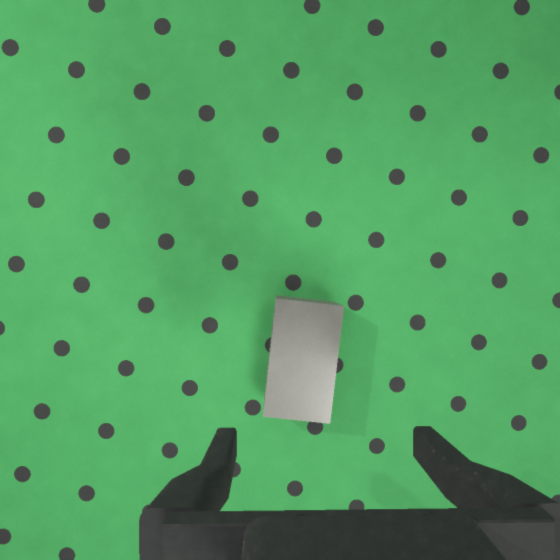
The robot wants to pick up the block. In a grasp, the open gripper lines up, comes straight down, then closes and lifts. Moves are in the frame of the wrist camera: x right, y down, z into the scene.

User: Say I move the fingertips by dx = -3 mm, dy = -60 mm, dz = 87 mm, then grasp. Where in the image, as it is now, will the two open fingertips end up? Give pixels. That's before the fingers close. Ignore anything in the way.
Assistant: [247, 298] and [361, 298]

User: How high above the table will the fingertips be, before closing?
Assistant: 9 mm

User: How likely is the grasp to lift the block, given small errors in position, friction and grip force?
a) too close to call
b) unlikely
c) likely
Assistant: c

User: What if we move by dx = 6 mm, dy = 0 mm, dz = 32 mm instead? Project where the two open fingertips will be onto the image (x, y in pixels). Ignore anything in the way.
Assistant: [255, 416] and [402, 415]

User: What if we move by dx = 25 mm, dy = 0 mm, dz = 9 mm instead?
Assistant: [293, 434] and [459, 433]

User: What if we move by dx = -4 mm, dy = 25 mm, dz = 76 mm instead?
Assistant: [244, 429] and [364, 429]

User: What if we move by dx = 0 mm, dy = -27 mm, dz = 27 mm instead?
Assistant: [242, 368] and [394, 368]
